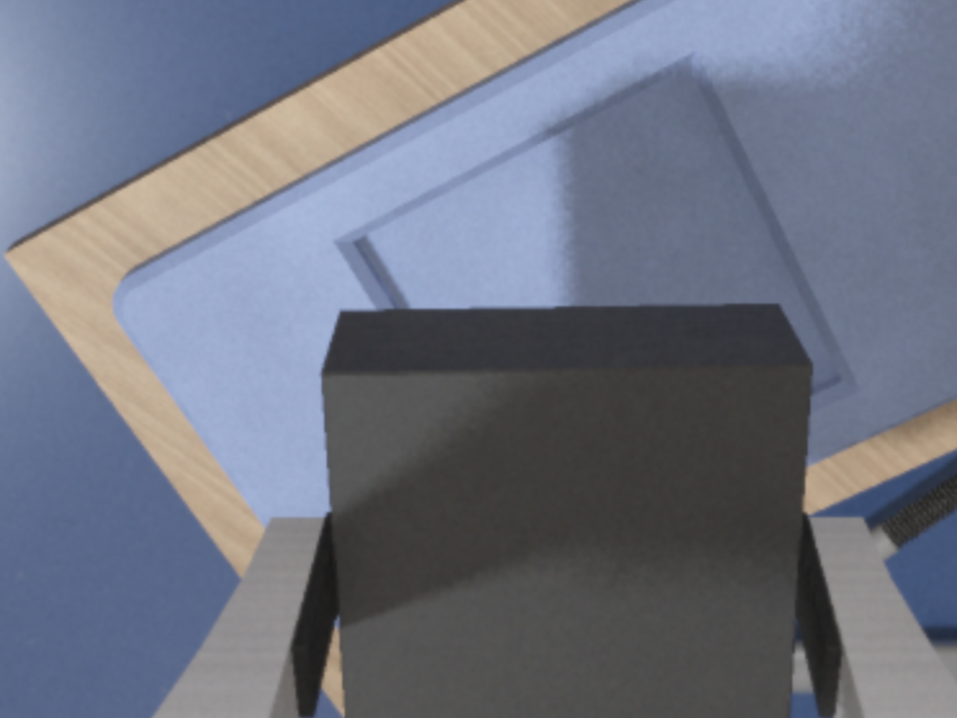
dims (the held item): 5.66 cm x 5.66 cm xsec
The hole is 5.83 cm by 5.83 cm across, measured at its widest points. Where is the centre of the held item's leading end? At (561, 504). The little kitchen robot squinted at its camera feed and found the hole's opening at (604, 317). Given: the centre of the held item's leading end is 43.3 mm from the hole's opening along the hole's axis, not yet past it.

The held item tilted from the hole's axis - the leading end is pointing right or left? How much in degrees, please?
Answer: left, 1.7 deg
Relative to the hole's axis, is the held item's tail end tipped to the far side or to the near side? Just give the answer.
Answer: near side
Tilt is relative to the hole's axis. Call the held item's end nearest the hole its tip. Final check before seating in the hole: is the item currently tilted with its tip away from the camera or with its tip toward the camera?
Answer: It is tilted with its tip 3.8° away from the camera.
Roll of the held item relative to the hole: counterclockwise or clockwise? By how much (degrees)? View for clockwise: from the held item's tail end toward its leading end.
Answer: clockwise, 27.7 deg
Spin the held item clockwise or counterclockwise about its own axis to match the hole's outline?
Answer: counterclockwise
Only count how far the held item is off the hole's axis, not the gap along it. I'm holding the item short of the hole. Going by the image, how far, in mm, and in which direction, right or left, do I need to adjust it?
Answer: 8 mm, right
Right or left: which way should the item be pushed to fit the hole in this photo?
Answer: It should be pushed to the right.
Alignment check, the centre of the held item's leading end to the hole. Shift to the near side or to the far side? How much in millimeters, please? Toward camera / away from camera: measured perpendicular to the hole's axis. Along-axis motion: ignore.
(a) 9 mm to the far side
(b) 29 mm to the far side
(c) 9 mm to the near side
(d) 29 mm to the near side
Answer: c
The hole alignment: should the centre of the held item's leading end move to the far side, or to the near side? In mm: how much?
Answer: near side, 9 mm
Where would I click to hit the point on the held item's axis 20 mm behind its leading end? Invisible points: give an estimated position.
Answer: (567, 573)
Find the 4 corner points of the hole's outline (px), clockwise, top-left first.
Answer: (351, 246), (690, 69), (844, 386), (529, 532)
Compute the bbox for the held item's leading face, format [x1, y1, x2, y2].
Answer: [340, 302, 778, 687]
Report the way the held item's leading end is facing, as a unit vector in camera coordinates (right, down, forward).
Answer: [-0.04, -0.39, 0.92]
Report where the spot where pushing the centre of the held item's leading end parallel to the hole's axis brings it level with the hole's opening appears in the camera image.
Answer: (557, 373)
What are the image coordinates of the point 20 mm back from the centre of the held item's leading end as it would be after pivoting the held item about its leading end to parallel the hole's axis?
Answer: (563, 582)
